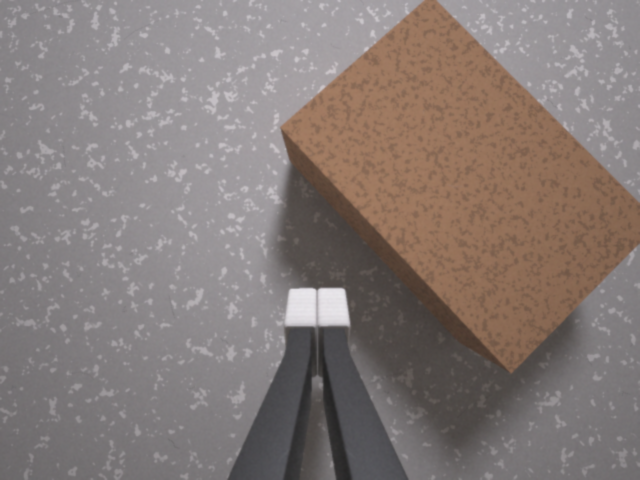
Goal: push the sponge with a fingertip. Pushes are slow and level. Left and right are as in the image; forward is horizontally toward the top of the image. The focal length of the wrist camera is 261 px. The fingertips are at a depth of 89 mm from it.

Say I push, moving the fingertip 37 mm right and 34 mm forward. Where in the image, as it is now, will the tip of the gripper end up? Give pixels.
(421, 215)

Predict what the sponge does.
It slides along with almost no turn.
